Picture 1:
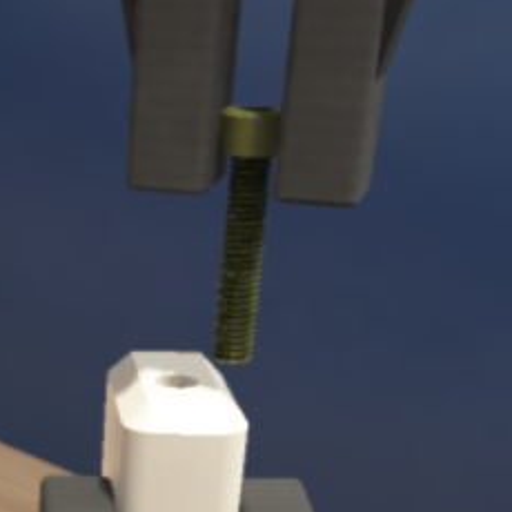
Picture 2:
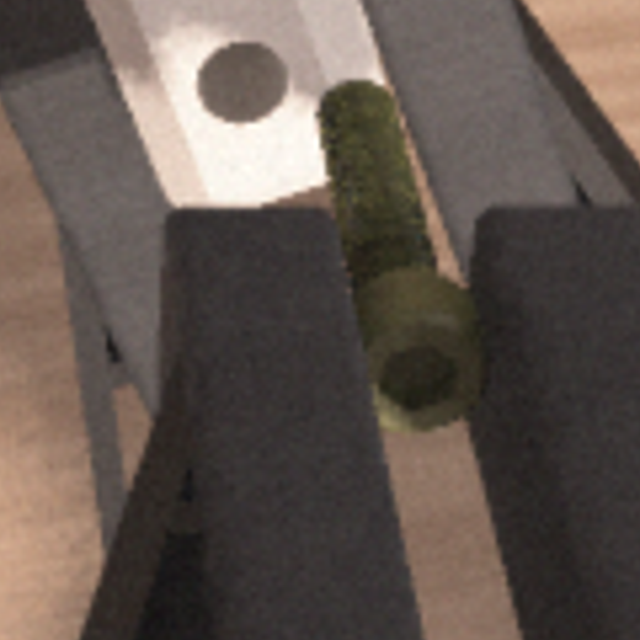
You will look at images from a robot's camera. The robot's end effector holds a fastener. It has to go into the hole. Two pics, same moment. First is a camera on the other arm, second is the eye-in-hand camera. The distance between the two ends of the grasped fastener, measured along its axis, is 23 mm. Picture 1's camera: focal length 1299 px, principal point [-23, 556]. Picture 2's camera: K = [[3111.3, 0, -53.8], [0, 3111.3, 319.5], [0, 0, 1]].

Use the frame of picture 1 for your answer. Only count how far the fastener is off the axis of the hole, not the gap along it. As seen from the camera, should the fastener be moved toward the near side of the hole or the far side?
far
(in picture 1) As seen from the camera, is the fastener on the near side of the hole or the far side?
near
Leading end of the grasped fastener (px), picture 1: [231, 358]
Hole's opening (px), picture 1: [176, 381]
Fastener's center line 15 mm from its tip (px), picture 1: [247, 202]
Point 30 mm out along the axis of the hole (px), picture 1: [203, 62]
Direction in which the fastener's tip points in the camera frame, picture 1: [-0.01, 0.90, 0.43]
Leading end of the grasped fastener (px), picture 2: [355, 112]
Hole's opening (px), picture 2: [242, 83]
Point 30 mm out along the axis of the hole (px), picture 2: [303, 428]
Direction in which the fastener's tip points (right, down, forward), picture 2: [0.00, -0.53, 0.85]
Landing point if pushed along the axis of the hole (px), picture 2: [348, 82]
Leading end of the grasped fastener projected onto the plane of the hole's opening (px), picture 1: [228, 388]
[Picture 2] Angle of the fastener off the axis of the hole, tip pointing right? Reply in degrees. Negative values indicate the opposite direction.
0
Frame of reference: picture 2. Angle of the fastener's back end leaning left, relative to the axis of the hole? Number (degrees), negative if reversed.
0
